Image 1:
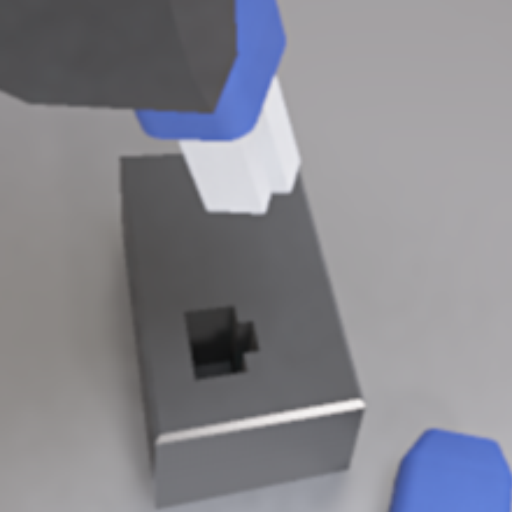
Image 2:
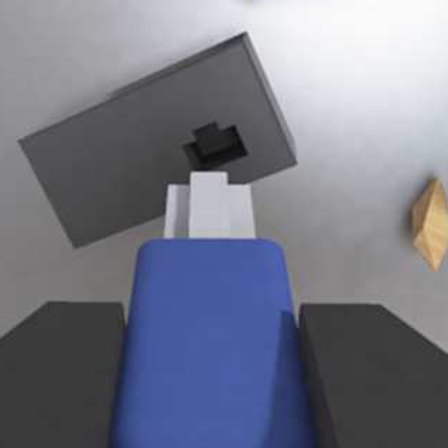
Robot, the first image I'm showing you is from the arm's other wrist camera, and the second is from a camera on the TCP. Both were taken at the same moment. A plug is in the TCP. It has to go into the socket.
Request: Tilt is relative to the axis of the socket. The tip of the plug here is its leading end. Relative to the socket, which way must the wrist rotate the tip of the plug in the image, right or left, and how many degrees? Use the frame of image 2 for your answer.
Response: Right, 10 degrees
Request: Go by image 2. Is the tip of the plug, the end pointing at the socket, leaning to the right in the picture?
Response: No
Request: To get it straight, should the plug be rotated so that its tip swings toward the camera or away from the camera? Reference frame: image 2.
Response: Away from the camera
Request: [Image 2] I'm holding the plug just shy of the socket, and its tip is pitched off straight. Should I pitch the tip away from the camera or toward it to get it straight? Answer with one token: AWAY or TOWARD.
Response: AWAY
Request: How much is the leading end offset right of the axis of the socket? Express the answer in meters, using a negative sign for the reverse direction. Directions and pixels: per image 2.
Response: 0.002
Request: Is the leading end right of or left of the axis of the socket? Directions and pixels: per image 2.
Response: right
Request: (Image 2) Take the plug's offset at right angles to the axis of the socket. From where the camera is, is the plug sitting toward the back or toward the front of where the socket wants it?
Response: front
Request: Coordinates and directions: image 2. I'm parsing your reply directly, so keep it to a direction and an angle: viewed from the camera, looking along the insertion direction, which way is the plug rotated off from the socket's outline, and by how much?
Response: clockwise 24°
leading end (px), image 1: x=249, y=175
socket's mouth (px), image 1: x=215, y=341
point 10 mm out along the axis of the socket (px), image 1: x=218, y=300
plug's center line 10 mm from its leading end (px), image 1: x=229, y=116
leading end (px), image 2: x=209, y=202
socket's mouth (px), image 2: x=215, y=150
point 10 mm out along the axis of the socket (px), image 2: x=210, y=164
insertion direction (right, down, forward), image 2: [0.17, -0.27, 0.95]
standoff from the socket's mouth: 0.039 m
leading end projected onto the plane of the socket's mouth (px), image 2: x=227, y=135
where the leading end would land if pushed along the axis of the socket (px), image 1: x=233, y=360
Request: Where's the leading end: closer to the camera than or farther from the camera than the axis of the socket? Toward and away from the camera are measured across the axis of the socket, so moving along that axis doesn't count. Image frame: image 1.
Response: closer
